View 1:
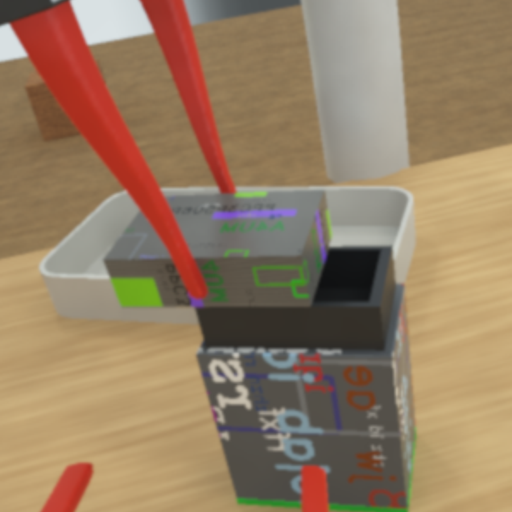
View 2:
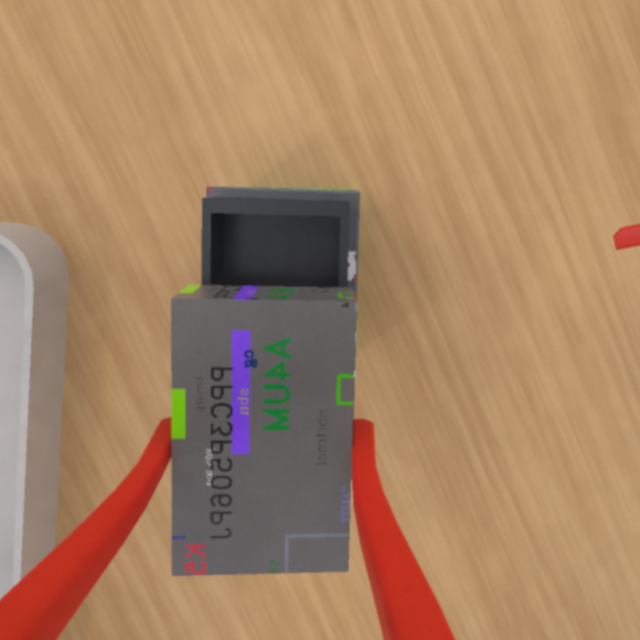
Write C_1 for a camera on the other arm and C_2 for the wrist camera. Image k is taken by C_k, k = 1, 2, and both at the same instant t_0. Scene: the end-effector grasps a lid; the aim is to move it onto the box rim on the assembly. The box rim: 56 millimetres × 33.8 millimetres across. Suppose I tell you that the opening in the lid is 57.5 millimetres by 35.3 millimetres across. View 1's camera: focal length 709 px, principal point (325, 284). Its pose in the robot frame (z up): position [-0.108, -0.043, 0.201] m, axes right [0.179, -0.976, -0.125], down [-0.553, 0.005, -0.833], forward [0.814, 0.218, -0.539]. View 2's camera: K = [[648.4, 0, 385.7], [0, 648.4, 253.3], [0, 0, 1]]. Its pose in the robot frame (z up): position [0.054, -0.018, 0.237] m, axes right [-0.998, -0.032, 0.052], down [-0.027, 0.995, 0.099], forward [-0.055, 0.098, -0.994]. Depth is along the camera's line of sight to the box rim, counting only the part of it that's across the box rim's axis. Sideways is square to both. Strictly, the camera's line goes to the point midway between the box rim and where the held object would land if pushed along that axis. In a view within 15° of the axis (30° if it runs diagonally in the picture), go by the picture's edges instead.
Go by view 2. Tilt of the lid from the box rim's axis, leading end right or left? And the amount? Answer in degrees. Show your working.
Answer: Leading end at (270, 410)
10 mm back along its center line: (266, 426)
If it were straight, that would be at (264, 426)
The difference has a component of 1.9 px right
At about 4.53 px/mm, that's 1.9 / 4.53 = 0.4 mm
Its rear end leans asin(0.4 / 10) = 2° that way, so its leading end points left
=> left, 2°

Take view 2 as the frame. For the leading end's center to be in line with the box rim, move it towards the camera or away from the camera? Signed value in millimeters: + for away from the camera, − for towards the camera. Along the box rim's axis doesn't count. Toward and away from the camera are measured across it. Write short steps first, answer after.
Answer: View 2: leading end at (270, 410), box rim at (274, 319)
View 1: leading end at (230, 271), box rim at (296, 274)
Let g be the gap along the axis, d the offset away from view 2's camera, and s the offset to the right in view 2
s ≈ 7.9 mm
In view 2 it looks 18.8 mm out along the axis: 0.23 g + 0.97 d - 0.11 s = 18.8
In view 1 it looks 4.7 mm out along the axis: 0.85 g + 0.34 d - 0.4 s = 4.7
Solving: g = 1.3 mm, d = 20.0 mm
=> -20.0
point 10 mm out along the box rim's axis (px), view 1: (292, 246)
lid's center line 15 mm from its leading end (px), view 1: (219, 230)
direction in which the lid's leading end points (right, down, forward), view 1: [0.14, 0.81, 0.57]
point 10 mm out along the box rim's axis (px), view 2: (268, 328)
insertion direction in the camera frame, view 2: [-0.05, -0.10, 0.99]
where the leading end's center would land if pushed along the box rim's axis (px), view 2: (270, 409)
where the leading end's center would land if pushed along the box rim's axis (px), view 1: (231, 274)

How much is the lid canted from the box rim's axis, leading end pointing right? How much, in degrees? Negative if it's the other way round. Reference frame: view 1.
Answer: +1
